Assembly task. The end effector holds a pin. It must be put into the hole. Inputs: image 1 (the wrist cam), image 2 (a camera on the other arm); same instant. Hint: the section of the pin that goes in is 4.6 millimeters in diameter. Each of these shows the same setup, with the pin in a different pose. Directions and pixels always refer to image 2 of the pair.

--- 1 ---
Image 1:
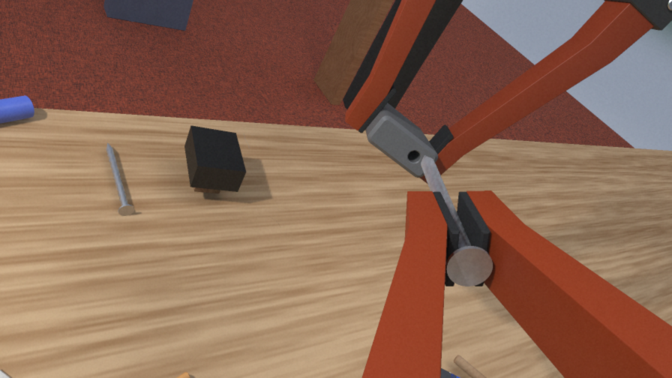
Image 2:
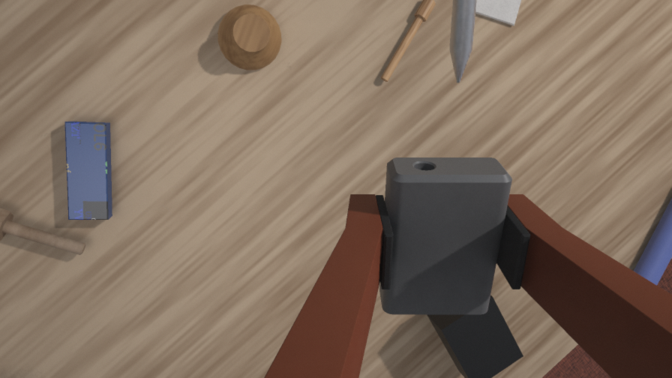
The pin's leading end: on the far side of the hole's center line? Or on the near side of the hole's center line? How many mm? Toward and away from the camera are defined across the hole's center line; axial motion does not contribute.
Near side, 4.4 mm
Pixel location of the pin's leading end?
[458, 82]
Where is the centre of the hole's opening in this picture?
[424, 165]
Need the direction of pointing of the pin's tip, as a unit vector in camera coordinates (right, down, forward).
[0.02, 0.92, 0.38]

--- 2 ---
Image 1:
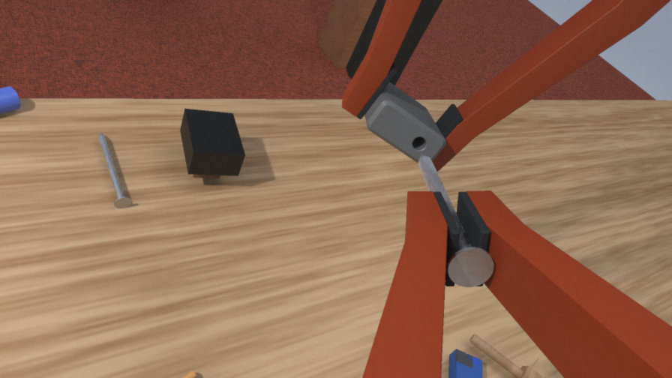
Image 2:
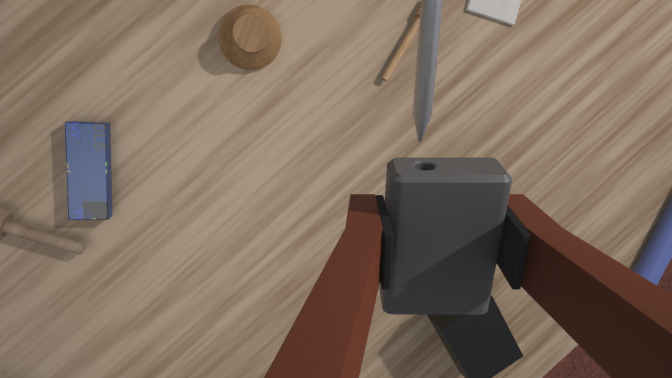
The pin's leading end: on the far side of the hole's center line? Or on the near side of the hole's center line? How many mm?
Far side, 1.4 mm
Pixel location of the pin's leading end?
[419, 141]
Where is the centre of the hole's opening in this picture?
[424, 165]
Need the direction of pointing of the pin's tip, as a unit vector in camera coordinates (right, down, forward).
[0.00, 0.90, 0.44]

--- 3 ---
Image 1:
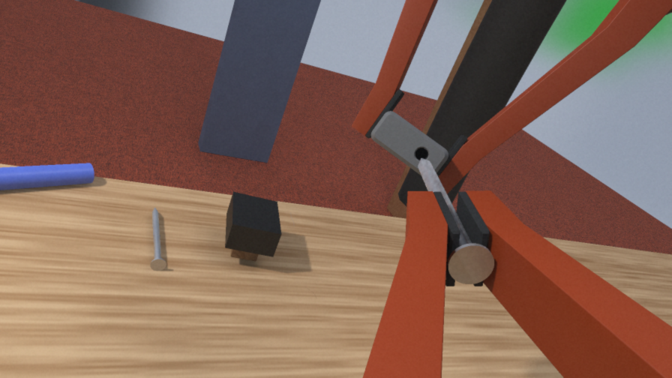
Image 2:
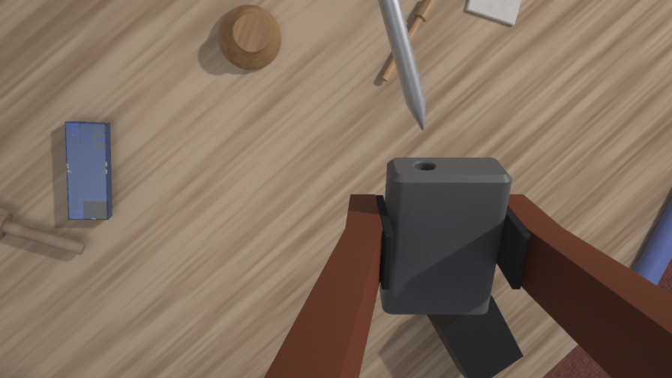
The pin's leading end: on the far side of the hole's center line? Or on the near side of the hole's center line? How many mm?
Far side, 1.2 mm
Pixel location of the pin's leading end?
[423, 129]
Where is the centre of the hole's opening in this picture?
[424, 165]
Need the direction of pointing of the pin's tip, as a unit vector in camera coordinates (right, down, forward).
[0.30, 0.91, 0.27]
